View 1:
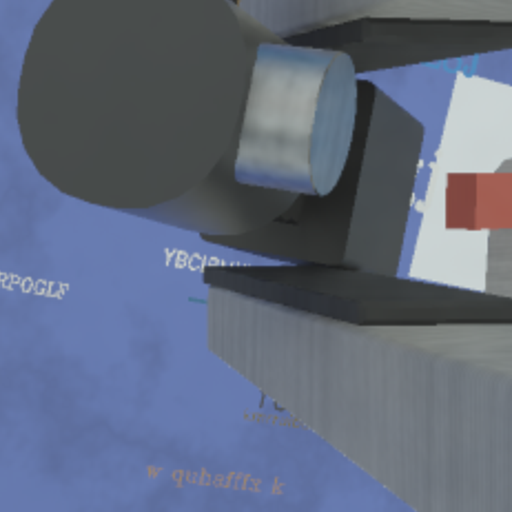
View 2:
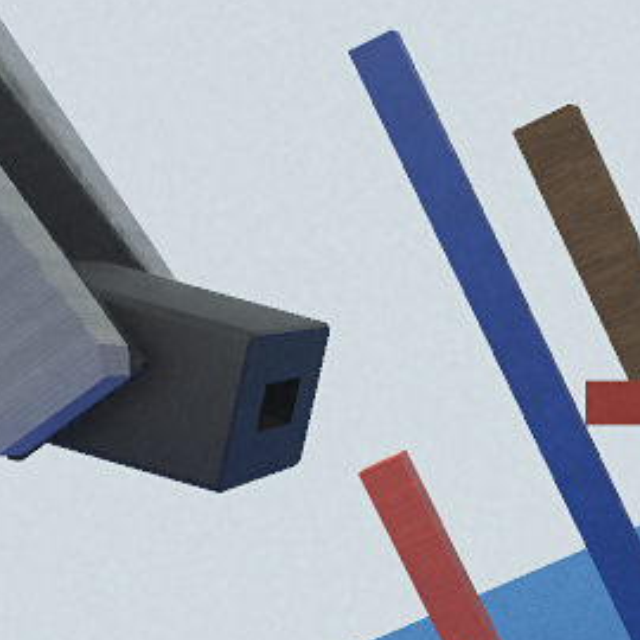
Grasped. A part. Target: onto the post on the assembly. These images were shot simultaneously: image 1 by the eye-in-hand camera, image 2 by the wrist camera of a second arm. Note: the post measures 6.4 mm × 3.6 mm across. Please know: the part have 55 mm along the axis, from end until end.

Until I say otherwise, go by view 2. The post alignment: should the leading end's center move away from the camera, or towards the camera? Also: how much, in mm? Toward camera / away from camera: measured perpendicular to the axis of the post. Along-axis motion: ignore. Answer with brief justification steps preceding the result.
View 2: leading end at (278, 404), post at (587, 402)
View 1: leading end at (345, 192), post at (460, 201)
Let g be the gap along the axis, d the offset away from view 2's camera, and s the offset downward in view 2
s ≈ 0.1 mm
In view 2 it looks 25.0 mm out along the axis: 1.0 g - 0.04 d = 25.0
In view 1 it looks -1.2 mm across the axis (down is positive): -1.0 d - 0.05 s = -1.2
Solving: g = 25.0 mm, d = 1.2 mm
Final answer: Towards, 1.2 mm
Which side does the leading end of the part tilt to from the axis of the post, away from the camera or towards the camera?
Towards
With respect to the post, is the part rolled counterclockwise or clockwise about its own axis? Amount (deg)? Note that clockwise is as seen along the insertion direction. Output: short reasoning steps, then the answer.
Across its leading end, its midline runs from (262, 480) to (296, 327)
Matched to the post, that would run from (257, 481) to (300, 327)
So it's rolled about 7° clockwise
Final answer: Clockwise, 7 degrees
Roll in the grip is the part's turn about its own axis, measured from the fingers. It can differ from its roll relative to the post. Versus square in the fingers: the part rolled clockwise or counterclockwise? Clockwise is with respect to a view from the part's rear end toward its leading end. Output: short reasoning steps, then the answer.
Across its leading end, its midline runs from (262, 480) to (296, 327)
Square in the fingers, that would run from (257, 481) to (300, 327)
So it's rolled about 8° clockwise
Final answer: Clockwise
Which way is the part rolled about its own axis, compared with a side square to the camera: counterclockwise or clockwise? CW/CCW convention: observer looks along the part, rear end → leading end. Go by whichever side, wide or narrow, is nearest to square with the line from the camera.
Clockwise
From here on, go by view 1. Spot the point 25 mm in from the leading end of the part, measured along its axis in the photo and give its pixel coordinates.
(269, 155)
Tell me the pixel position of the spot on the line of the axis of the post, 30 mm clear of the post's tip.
(320, 204)
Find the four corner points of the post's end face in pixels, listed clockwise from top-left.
(446, 172), (476, 172), (475, 230), (445, 229)
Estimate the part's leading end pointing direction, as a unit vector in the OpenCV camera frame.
[0.47, 0.11, 0.88]
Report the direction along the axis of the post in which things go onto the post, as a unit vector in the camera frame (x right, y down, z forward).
[0.69, -0.01, 0.72]
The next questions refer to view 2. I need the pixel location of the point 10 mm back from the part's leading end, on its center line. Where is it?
(165, 372)
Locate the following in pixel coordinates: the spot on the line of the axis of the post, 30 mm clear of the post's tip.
(213, 402)
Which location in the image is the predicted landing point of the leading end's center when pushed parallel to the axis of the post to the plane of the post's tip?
(587, 404)
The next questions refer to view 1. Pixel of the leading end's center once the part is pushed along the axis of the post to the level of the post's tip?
(460, 190)
